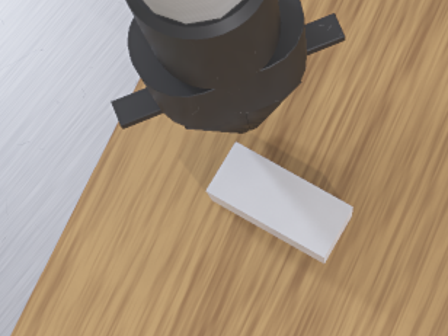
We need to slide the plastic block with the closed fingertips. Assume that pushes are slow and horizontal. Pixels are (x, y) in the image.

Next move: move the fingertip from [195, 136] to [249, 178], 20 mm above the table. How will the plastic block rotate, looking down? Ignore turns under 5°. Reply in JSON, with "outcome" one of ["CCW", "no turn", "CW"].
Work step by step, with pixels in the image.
In the image, it goes mostly right.
The center of mass is at [280, 203].
The push's line passes through the center of mass.
Pushing right, through the center of mass, slides it with almost no turn.
Answer: {"outcome": "no turn"}
